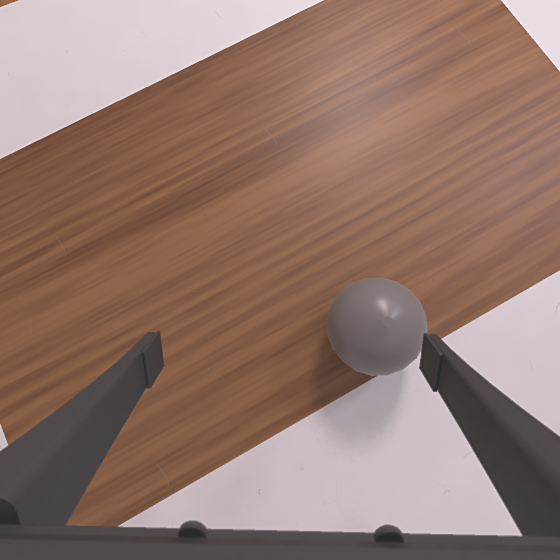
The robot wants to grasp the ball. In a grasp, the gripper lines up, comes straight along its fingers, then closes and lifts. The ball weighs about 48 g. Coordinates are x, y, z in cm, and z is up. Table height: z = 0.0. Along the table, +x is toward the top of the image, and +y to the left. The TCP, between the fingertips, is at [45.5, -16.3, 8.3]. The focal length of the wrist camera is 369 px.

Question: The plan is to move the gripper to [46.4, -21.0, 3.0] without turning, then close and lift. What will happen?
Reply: It's held firmly, and lifts cleanly.
